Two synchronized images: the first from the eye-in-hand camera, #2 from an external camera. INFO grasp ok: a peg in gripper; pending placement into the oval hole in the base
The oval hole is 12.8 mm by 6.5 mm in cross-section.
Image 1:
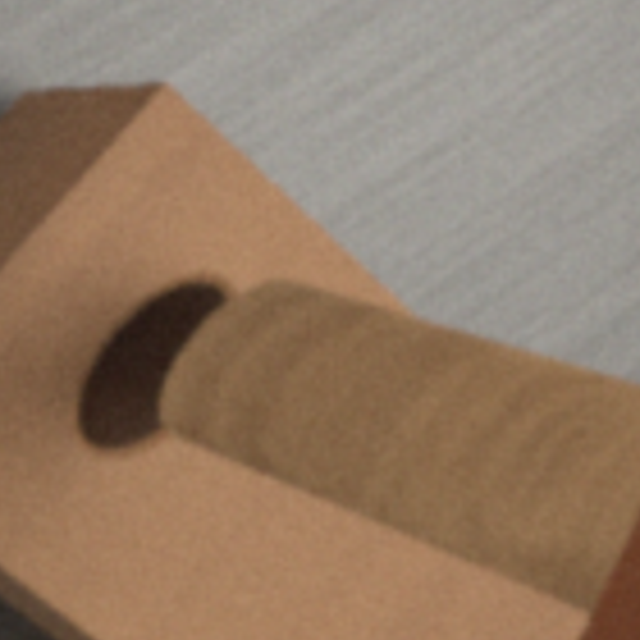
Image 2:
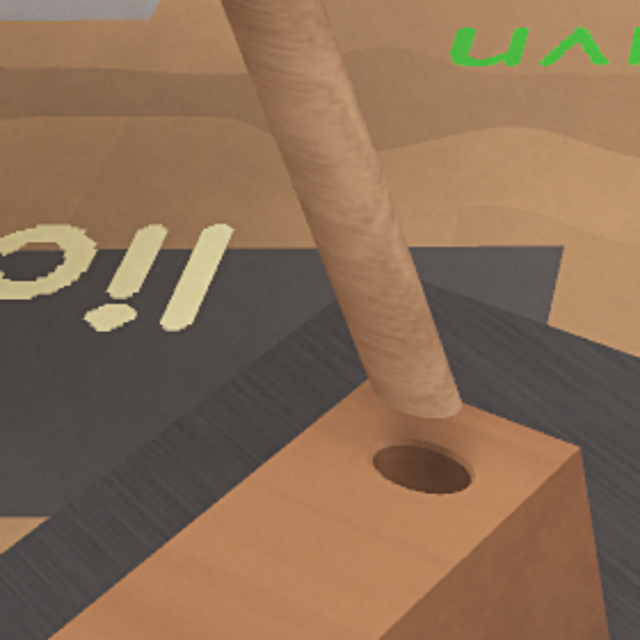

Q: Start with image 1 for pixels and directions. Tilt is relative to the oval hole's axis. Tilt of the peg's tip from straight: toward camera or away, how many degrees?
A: Toward, 7.1°

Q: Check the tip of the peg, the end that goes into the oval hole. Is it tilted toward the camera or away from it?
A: Toward the camera

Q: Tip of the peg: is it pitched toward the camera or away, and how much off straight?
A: Toward, 7.1°

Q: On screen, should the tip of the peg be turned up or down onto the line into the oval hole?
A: down

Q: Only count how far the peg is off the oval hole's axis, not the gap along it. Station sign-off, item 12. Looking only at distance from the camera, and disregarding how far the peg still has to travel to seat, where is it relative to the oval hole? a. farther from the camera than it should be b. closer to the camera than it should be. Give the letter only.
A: a

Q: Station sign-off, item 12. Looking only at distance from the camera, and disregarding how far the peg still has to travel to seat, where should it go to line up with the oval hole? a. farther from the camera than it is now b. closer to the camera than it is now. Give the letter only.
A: b

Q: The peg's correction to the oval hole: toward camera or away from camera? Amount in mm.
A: Toward camera, 0.7 mm.

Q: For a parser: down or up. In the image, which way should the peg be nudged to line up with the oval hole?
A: down

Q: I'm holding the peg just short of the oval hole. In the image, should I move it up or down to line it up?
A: down
